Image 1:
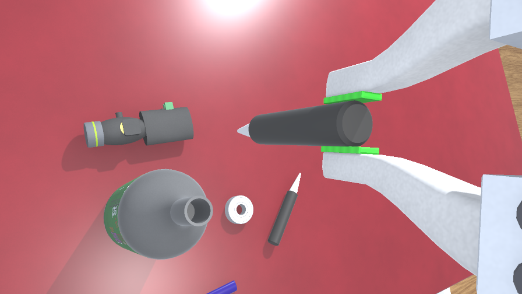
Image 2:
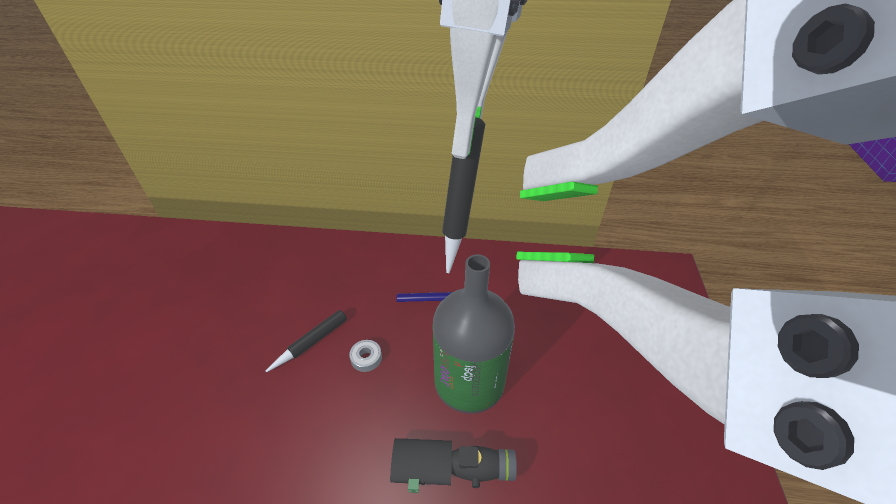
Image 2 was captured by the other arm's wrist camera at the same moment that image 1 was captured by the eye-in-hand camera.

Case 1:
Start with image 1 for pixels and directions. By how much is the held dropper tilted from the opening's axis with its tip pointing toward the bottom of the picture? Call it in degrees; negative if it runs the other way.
-10
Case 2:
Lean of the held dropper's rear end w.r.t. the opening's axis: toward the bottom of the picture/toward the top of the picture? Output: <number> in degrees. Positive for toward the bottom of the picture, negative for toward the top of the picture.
10
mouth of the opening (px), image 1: (198, 210)
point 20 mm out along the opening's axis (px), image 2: (479, 239)
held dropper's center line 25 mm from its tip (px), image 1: (262, 129)
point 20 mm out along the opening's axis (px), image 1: (214, 209)
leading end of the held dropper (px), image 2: (448, 272)
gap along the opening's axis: 26.5 mm
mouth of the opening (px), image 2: (477, 263)
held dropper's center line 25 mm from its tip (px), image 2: (454, 231)
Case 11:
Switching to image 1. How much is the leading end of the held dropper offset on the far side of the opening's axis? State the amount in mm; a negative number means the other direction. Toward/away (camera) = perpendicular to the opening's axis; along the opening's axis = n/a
19.6
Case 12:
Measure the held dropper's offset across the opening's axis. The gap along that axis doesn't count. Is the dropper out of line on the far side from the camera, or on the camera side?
On the far side from the camera, 19.6 mm.
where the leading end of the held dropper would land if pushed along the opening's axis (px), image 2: (447, 304)
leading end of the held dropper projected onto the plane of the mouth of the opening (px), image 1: (216, 142)
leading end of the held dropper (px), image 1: (238, 130)
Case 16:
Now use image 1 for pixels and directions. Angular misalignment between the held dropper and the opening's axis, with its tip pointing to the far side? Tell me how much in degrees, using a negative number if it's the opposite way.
8
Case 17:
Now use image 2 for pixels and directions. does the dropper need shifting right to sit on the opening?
yes
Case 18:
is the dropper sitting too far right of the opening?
no
